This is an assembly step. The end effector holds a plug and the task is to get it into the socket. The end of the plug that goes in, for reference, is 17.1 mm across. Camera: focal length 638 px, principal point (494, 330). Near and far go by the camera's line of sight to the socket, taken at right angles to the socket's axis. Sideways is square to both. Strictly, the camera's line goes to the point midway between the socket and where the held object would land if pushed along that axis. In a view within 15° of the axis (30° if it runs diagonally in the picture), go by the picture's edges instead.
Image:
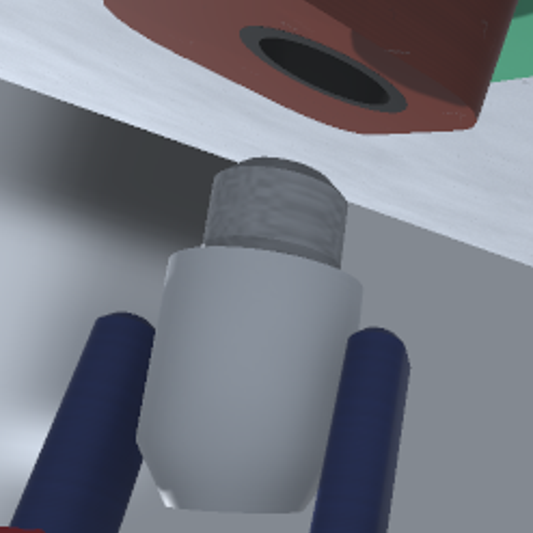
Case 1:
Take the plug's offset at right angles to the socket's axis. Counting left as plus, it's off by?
0.7 mm
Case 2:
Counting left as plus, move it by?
-0.7 mm
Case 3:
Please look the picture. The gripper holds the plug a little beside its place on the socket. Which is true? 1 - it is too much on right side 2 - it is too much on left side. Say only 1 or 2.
2
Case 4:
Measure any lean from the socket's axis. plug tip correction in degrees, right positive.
9
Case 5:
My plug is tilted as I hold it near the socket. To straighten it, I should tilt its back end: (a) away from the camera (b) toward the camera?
a
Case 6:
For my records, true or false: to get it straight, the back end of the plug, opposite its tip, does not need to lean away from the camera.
False
